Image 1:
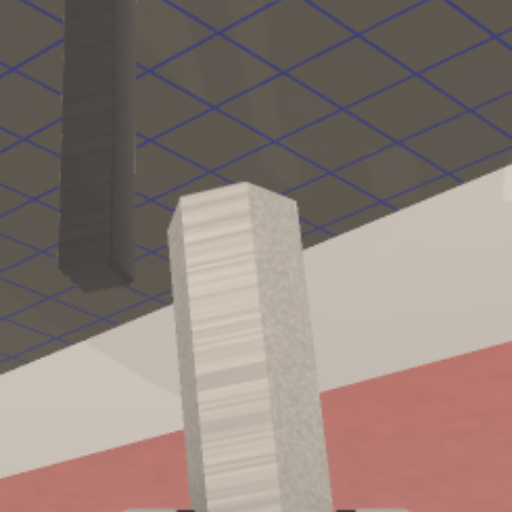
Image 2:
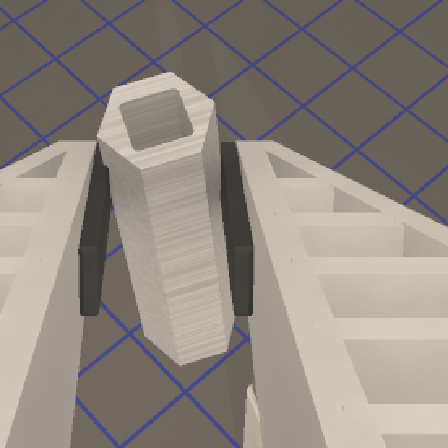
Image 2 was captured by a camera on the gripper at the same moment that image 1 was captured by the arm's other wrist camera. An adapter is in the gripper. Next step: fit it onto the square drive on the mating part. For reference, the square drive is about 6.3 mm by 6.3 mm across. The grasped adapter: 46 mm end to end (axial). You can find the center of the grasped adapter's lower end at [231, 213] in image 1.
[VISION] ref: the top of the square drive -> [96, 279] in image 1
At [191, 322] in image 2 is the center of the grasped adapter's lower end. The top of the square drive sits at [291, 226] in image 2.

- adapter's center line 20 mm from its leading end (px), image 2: [178, 246]
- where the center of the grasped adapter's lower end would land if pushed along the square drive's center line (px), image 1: [231, 208]
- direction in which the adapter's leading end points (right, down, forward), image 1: [-0.10, -0.92, 0.37]
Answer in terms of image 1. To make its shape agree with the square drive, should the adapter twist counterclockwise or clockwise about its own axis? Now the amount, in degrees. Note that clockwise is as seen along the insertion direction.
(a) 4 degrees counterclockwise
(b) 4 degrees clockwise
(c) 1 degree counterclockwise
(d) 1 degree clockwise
a
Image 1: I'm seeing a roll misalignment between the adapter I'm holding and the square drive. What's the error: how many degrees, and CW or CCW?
4° CW
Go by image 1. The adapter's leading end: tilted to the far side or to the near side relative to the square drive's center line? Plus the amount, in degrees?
far side, 1 degree
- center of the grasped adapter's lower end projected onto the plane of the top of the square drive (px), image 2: [191, 324]
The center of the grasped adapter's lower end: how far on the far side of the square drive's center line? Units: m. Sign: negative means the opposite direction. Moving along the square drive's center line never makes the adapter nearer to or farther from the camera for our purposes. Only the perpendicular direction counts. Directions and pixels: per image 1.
-0.0162
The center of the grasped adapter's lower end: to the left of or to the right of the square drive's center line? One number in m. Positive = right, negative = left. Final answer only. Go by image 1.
0.0136
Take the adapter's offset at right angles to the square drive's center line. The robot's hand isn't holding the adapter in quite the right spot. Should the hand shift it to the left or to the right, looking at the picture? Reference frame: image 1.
It should shift it to the left.
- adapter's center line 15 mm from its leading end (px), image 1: [245, 354]
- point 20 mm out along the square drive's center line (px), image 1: [93, 458]
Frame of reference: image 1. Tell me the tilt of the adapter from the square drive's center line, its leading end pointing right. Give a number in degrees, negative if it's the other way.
-4
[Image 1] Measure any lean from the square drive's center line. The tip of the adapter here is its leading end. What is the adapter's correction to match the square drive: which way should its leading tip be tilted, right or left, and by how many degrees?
Right, 4 degrees
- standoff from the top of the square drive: 0.0005 m
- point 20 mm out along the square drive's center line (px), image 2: [299, 144]
